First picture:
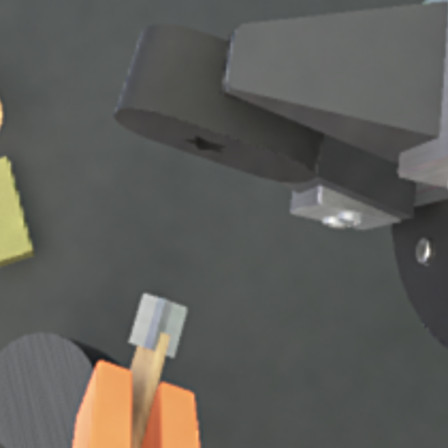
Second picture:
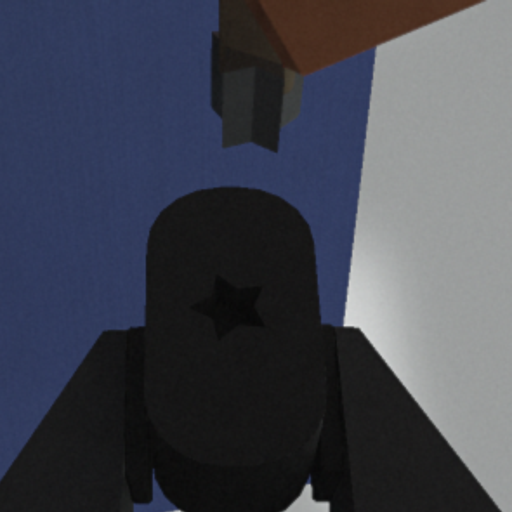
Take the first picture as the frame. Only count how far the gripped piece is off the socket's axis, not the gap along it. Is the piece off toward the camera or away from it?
toward
